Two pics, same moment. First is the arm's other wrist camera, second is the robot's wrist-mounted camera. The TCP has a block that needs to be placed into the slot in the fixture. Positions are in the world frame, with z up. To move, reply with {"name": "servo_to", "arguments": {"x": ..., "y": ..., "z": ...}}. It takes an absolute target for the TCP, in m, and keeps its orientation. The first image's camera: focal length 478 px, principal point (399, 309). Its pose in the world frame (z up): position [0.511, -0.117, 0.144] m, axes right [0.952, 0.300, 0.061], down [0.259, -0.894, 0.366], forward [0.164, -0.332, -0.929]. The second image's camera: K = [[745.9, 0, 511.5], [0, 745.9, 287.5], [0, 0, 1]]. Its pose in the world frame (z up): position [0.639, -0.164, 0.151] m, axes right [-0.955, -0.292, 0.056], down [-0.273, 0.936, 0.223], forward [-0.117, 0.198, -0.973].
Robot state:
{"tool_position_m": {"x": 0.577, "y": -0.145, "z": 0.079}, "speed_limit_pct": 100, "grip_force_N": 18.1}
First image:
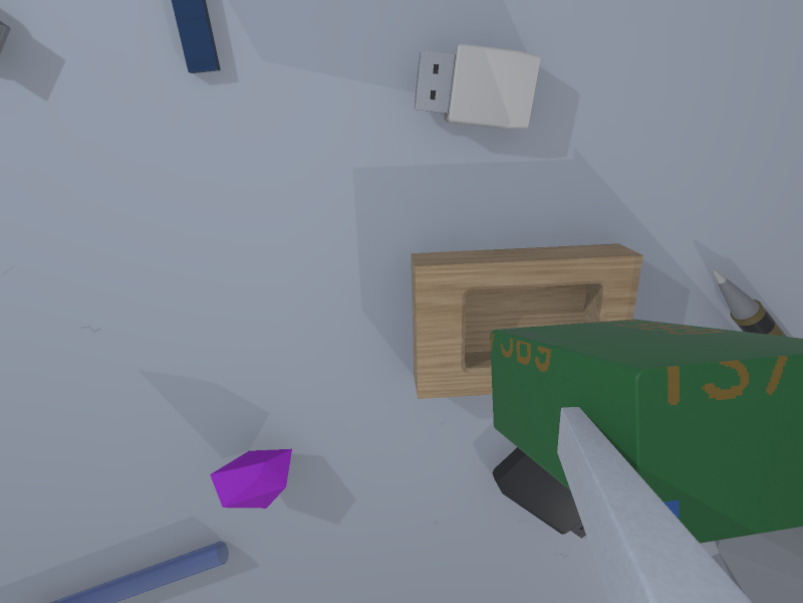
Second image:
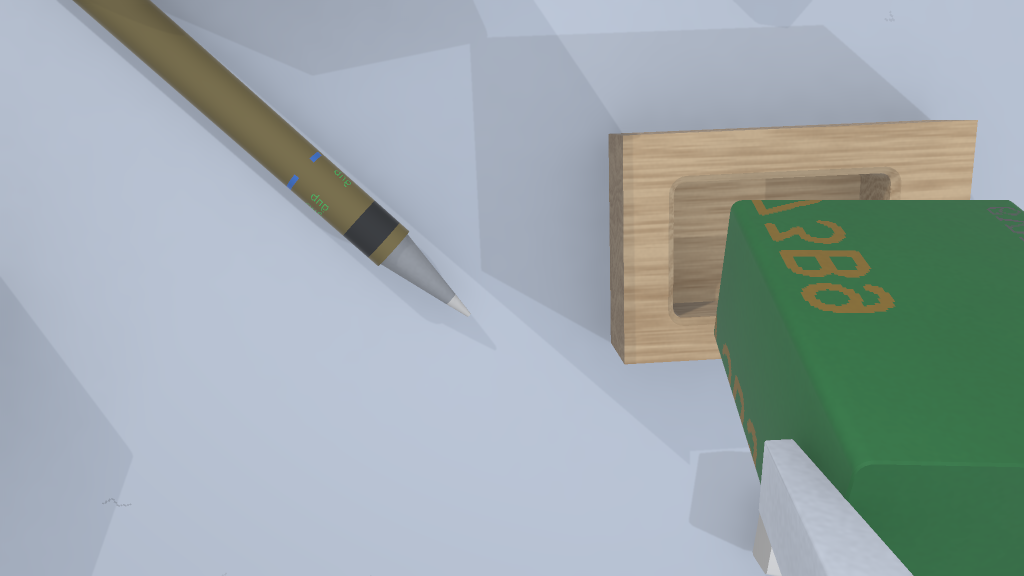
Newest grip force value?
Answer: 18.1 N
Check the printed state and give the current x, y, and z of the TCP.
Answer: {"x": 0.577, "y": -0.145, "z": 0.079}
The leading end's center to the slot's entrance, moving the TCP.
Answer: {"name": "servo_to", "arguments": {"x": 0.577, "y": -0.145, "z": 0.052}}
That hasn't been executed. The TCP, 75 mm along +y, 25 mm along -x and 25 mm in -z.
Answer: {"name": "servo_to", "arguments": {"x": 0.552, "y": -0.070, "z": 0.054}}
